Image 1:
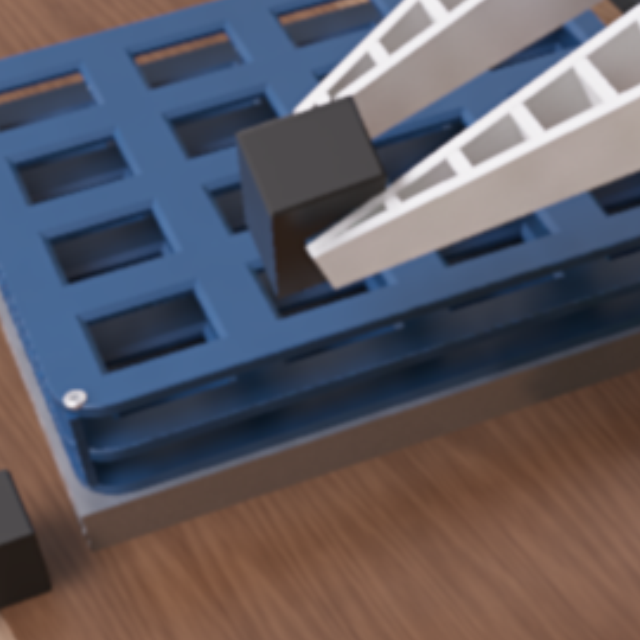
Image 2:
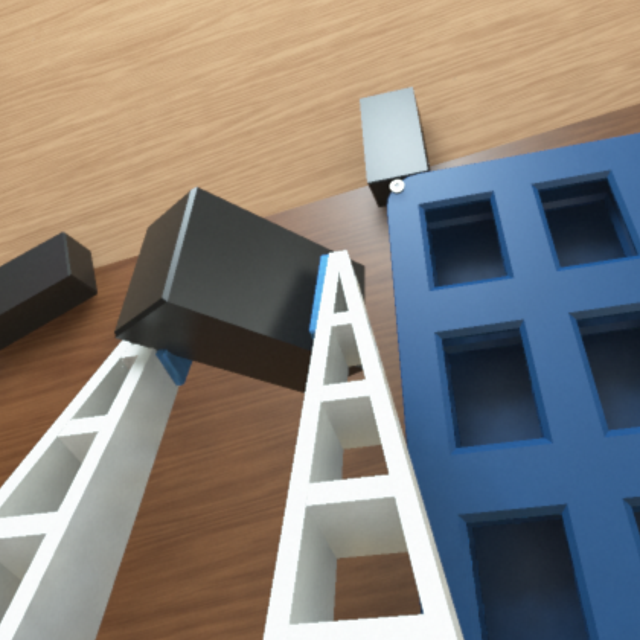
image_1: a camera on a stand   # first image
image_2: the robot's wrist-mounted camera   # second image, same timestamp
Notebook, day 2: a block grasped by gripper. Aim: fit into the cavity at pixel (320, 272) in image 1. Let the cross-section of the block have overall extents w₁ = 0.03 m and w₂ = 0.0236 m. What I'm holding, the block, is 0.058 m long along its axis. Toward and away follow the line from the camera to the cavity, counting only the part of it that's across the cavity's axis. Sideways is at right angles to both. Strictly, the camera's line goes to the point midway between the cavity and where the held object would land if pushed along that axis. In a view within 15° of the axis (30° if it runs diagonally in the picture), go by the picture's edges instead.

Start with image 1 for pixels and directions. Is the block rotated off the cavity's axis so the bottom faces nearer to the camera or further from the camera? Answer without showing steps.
further
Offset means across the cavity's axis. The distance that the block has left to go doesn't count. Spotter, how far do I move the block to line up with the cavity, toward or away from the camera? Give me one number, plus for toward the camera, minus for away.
-39.4 mm
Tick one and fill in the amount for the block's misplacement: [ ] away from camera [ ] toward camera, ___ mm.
Toward camera, 39.4 mm
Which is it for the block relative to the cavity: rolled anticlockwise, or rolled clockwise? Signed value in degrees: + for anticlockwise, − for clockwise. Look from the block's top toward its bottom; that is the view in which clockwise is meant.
0
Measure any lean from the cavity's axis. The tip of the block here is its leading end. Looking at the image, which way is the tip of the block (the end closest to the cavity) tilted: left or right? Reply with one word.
left
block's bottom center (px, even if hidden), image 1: (314, 242)
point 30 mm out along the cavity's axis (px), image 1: (306, 188)
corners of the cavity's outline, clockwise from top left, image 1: (253, 264), (357, 232), (389, 280), (281, 314)
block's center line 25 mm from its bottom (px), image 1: (313, 206)
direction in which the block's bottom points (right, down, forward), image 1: [-0.07, 0.25, 0.97]
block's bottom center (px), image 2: (339, 329)
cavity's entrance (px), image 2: (488, 383)
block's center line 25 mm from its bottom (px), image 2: (268, 302)
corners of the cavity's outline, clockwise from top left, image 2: (440, 337), (519, 325), (544, 436), (455, 447)
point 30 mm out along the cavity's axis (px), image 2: (480, 354)
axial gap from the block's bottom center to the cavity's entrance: 39.5 mm
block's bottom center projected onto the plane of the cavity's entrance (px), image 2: (371, 368)
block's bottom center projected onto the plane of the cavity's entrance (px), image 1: (333, 356)
